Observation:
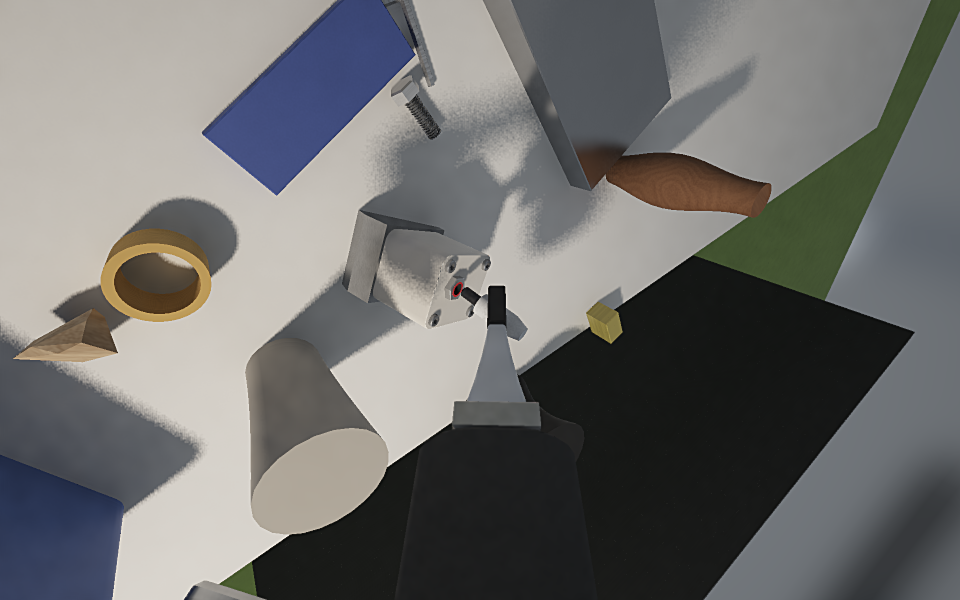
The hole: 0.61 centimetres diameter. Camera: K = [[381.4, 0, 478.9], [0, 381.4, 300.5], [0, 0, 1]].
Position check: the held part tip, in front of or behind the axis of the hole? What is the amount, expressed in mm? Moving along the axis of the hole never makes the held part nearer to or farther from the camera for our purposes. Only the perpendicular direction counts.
0.7 mm behind

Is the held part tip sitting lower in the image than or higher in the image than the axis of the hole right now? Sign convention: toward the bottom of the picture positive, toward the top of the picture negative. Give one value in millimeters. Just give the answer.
-0.8

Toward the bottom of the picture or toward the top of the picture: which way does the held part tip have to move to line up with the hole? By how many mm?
0.8 mm down

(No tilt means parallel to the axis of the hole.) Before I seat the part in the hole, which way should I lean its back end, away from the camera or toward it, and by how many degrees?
Toward the camera, by 5 degrees.

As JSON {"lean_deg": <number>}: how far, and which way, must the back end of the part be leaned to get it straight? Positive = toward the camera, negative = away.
{"lean_deg": 5}

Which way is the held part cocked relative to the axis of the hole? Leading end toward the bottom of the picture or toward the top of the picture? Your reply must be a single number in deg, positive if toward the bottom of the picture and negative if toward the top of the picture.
-9

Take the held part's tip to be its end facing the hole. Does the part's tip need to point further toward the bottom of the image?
Yes

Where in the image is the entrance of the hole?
[457, 289]

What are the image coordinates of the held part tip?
[463, 290]

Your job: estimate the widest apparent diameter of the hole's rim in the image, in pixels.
12

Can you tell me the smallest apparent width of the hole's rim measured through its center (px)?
6

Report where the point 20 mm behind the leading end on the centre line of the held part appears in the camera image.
[495, 314]

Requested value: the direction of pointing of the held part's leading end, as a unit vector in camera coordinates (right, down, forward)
[-0.76, -0.56, 0.33]

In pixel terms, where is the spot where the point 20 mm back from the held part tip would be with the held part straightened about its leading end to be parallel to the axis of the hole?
[497, 307]

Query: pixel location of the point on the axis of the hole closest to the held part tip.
[462, 291]

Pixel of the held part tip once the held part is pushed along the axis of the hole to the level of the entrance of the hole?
[459, 288]
